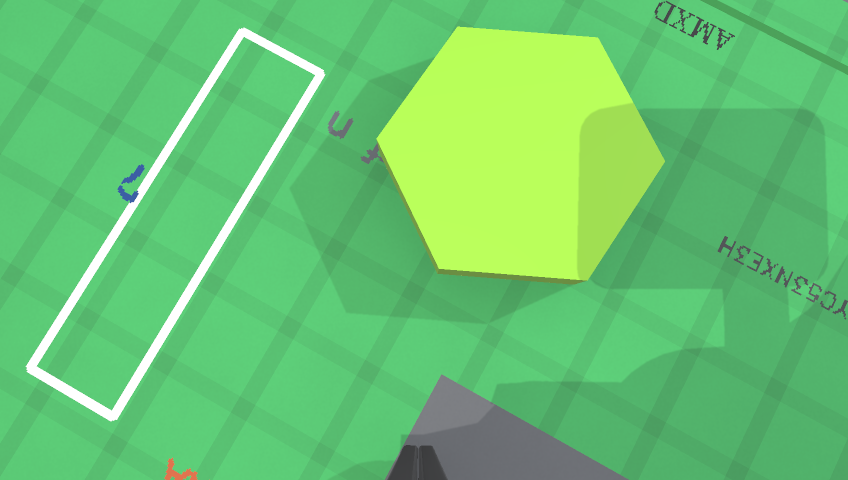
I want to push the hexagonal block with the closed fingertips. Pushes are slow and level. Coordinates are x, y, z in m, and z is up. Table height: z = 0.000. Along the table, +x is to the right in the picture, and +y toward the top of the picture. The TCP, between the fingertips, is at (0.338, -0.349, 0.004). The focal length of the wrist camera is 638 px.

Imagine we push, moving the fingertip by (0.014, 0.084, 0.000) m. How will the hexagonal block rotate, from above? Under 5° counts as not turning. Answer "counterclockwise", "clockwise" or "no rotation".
clockwise
